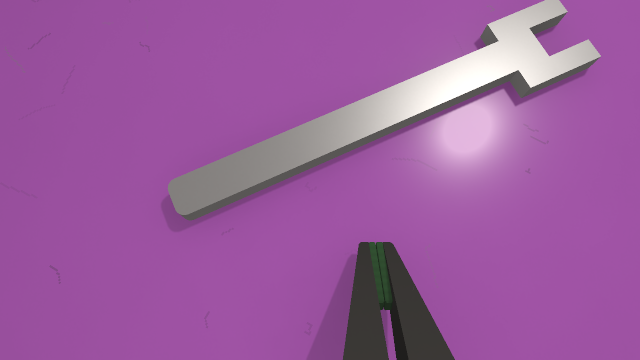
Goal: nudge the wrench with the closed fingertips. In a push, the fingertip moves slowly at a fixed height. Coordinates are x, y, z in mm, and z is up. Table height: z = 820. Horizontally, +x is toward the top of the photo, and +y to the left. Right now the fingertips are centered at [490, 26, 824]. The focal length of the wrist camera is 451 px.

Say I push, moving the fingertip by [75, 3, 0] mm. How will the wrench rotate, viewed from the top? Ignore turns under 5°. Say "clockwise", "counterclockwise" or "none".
clockwise

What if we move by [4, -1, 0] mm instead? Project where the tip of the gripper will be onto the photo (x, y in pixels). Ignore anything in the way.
[378, 233]

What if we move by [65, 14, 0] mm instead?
[331, 69]
